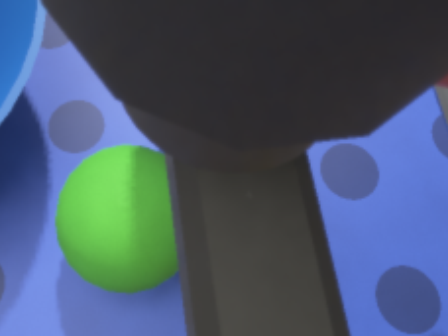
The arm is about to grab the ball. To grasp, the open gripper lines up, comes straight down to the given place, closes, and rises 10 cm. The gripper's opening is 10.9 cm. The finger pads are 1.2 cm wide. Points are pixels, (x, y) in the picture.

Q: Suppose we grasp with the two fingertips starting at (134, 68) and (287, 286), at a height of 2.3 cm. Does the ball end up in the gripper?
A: No
